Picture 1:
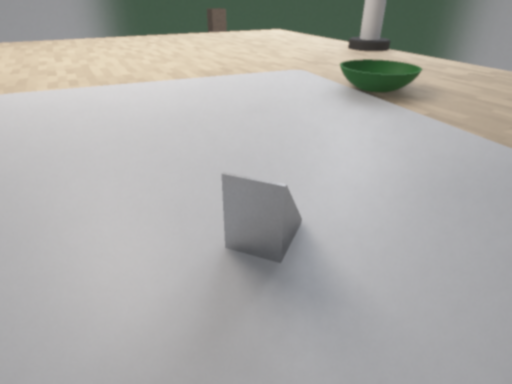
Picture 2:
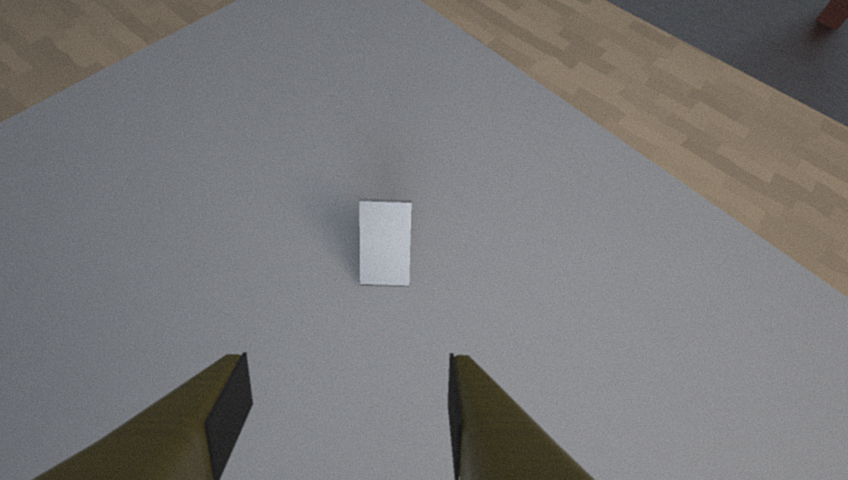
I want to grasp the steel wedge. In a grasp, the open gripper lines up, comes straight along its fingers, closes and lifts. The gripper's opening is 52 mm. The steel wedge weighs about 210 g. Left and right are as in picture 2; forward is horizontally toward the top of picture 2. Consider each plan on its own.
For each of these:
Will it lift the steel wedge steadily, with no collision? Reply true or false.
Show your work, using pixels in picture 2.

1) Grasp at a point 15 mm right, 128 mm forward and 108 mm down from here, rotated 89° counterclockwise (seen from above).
Open fingertips: (408, 237) and (411, 161)
Their height above the table: 51 mm
Way in: clear.
Between the pads: nothing. They close 5 mm short of it.
Answer: false

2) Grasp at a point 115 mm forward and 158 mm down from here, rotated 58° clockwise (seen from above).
Open fingertips: (367, 227) and (407, 289)
Their height above the table: 2 mm
Way in: a finger hits the table at (395, 299).
Answer: false
